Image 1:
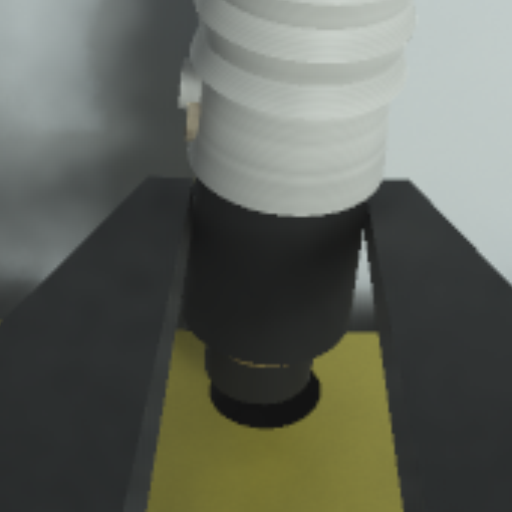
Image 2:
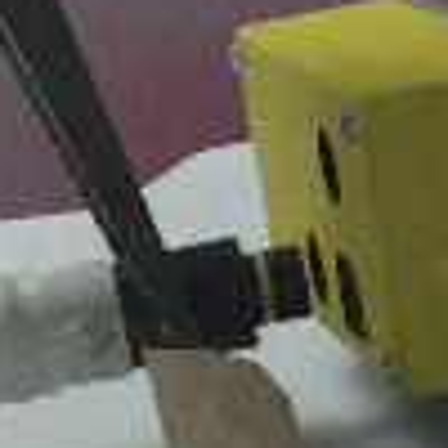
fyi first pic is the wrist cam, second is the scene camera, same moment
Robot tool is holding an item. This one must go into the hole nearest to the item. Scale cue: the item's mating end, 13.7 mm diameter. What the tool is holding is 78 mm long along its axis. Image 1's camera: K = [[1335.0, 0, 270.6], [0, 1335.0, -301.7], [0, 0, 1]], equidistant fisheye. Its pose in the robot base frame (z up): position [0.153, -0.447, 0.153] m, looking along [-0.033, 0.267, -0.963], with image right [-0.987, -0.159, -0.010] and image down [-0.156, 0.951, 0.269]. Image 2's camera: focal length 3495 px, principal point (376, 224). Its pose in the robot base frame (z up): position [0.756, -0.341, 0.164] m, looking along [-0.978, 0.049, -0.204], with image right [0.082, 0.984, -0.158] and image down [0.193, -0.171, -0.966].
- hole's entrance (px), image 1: (265, 389)
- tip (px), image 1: (257, 369)
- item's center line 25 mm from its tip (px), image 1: (277, 219)
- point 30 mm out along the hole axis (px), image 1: (265, 210)
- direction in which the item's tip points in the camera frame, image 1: [-0.10, 0.96, 0.25]
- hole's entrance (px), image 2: (316, 269)
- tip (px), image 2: (305, 279)
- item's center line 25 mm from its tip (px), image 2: (170, 306)
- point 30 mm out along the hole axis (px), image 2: (156, 303)
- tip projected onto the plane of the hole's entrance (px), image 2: (319, 276)
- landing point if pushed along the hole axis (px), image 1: (257, 383)

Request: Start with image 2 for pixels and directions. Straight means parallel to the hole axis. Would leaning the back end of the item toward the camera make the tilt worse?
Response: No

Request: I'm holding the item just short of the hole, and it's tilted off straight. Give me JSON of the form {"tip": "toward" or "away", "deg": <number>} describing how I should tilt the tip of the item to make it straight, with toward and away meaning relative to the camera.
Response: {"tip": "away", "deg": 6}

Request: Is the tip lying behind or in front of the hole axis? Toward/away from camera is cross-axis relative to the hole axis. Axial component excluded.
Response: in front

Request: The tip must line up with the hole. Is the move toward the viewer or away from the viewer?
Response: away
